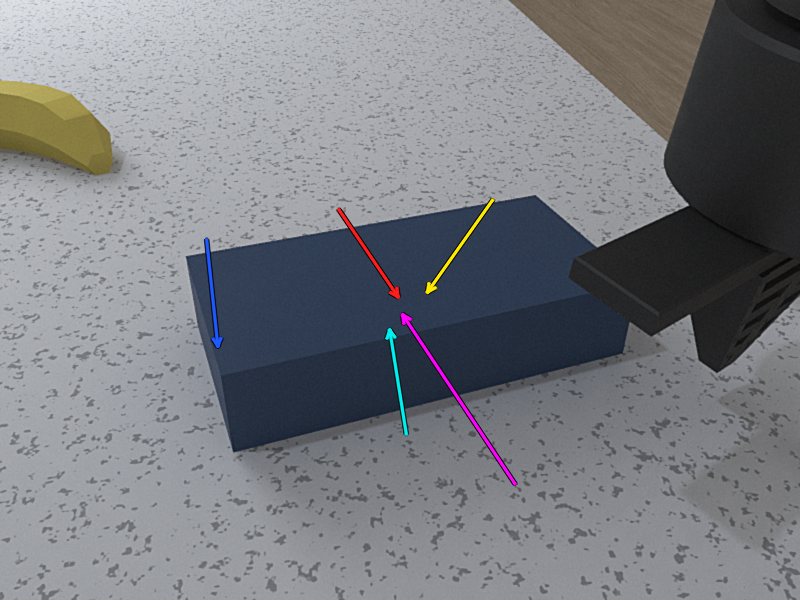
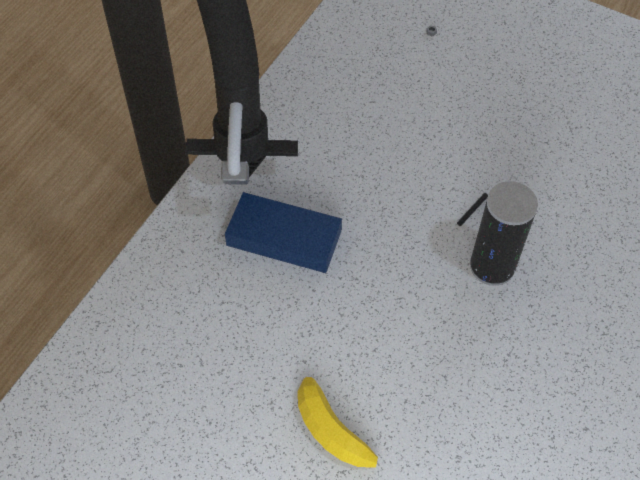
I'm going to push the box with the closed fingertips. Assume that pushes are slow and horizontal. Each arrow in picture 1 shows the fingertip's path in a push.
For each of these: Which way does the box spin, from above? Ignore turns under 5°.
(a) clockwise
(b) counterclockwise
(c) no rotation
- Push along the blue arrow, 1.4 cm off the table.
b
